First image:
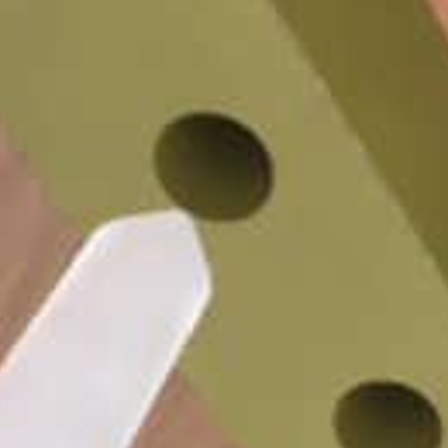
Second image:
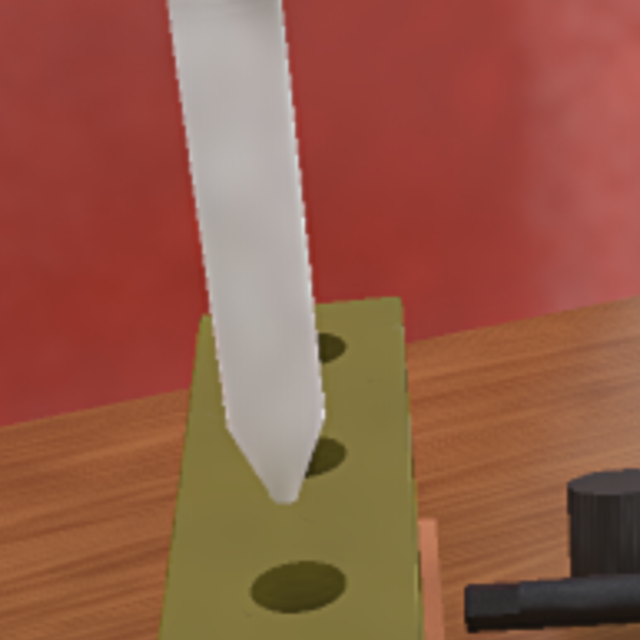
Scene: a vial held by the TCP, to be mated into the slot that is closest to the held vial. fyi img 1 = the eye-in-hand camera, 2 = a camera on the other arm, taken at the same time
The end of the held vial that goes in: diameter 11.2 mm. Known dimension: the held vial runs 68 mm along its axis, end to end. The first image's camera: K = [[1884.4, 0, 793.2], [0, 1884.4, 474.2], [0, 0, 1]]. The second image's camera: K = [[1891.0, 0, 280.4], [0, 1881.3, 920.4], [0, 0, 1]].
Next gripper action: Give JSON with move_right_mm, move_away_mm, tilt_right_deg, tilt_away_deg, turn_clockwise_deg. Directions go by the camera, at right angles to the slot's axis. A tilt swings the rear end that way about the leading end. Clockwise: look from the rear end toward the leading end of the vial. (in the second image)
{"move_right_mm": 0.2, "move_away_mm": 0.0, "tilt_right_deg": 0, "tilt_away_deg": 0, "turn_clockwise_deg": 0}

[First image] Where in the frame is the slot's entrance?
[213, 168]

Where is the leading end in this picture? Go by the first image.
[177, 223]

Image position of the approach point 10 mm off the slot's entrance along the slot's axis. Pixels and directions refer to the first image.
[186, 212]

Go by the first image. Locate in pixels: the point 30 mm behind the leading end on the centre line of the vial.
[76, 389]

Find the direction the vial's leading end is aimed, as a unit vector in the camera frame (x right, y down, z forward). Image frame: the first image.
[0.00, -0.55, 0.83]

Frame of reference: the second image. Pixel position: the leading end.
[285, 497]

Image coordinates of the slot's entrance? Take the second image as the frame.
[298, 586]

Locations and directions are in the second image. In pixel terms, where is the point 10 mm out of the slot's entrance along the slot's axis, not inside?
[289, 514]

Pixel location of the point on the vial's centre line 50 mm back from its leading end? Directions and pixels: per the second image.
[231, 54]

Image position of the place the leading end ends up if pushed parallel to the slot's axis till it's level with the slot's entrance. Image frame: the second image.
[296, 586]

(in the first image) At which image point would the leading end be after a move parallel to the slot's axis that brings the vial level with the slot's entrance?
[212, 169]

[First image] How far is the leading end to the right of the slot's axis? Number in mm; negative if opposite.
-0.2

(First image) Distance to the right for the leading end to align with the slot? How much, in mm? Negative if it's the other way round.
+0.2

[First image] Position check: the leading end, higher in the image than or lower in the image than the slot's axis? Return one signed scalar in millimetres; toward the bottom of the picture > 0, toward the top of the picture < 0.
+0.1
